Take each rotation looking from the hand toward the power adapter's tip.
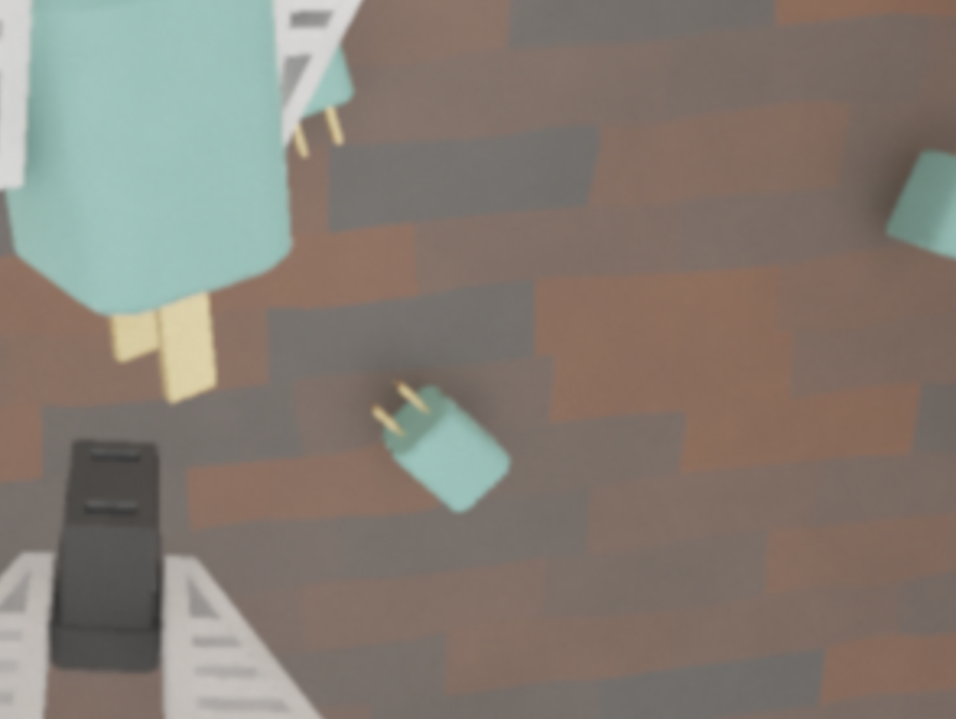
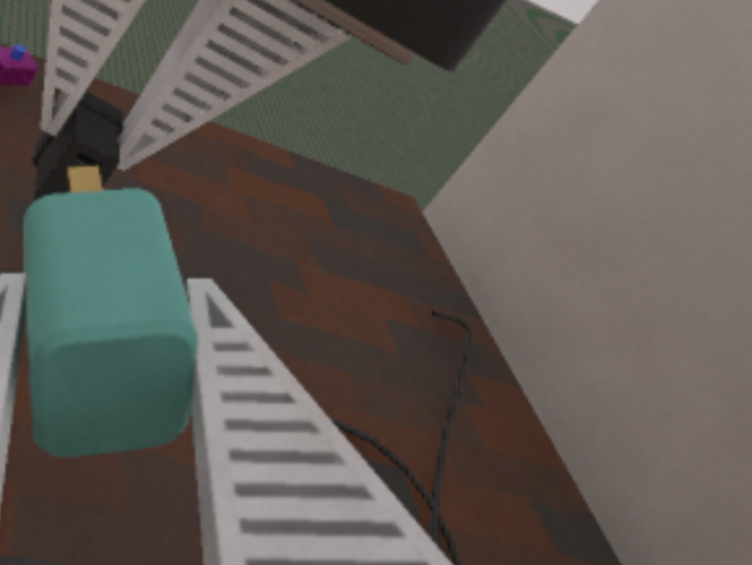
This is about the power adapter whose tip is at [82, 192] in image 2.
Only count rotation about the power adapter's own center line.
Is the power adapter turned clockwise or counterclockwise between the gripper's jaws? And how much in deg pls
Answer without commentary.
0°
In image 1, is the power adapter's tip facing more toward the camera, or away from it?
Away
